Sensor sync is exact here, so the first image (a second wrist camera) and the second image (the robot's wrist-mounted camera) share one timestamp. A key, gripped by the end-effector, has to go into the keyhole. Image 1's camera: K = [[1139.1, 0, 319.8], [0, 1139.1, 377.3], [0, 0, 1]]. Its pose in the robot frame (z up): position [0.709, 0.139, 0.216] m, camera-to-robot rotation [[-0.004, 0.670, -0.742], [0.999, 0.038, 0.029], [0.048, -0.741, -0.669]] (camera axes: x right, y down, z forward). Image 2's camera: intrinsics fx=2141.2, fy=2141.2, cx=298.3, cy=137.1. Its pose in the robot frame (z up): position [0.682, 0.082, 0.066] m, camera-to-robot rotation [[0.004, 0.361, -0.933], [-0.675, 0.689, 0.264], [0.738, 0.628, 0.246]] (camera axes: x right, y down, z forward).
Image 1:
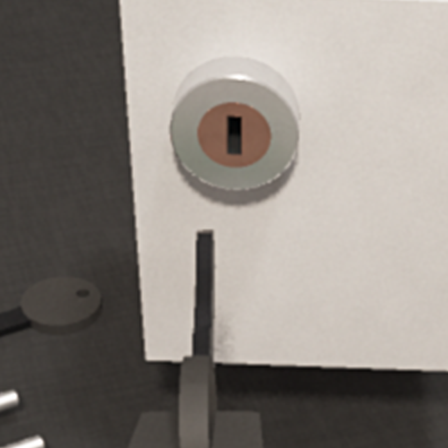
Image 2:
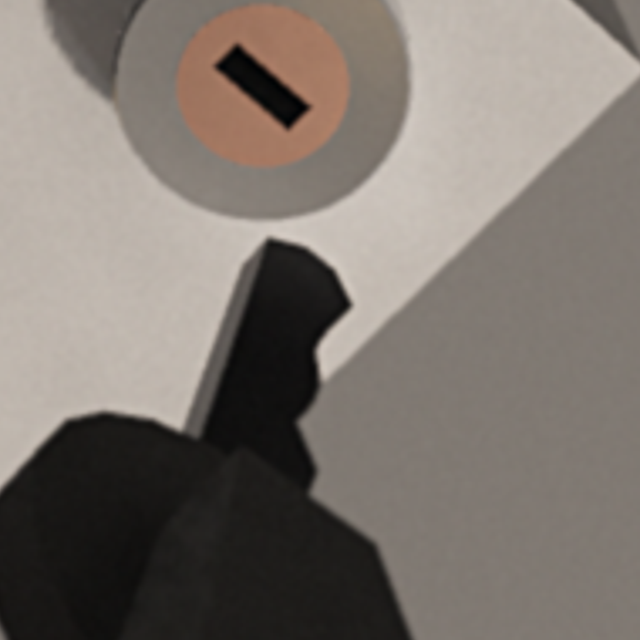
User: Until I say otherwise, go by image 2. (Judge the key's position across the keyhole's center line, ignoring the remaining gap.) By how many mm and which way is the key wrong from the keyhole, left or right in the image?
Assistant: 3.5 mm right
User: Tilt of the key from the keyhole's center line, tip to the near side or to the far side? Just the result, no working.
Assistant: Far side
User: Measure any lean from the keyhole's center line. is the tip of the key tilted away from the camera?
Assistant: yes
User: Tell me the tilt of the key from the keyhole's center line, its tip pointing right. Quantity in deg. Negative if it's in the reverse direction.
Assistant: +7
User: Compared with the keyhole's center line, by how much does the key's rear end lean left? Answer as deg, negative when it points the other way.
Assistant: +7
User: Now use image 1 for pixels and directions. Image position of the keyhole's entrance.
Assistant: [234, 135]
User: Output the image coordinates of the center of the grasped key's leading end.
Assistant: [205, 235]
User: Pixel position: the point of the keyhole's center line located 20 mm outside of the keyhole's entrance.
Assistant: [228, 193]
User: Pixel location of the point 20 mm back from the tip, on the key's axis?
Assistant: [203, 322]
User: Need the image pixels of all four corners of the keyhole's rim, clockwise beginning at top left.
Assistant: [226, 115], [242, 116], [242, 155], [226, 154]
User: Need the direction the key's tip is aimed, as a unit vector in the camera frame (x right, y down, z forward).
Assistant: [-0.05, -0.75, 0.66]
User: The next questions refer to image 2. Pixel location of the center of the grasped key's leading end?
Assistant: [308, 271]
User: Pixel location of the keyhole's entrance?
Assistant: [262, 86]
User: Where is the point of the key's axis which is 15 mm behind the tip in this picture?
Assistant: [280, 369]
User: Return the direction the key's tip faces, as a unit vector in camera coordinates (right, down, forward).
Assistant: [0.12, -0.33, 0.94]
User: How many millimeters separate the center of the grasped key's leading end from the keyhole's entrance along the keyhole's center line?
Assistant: 36.4 mm
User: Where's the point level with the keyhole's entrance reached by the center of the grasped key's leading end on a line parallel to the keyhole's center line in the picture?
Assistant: [305, 83]
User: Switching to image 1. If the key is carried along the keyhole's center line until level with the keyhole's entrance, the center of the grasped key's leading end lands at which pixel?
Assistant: [220, 123]
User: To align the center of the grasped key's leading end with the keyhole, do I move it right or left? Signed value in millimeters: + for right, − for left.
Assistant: +2.9
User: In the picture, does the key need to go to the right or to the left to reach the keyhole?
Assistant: It needs to go to the right.
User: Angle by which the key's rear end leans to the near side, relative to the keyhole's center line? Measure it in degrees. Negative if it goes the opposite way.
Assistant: -6
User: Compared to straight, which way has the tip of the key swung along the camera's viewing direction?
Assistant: Toward the camera
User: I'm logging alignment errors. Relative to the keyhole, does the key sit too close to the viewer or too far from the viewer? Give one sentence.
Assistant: It sits too close to the viewer.
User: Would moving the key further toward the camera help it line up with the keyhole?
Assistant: No
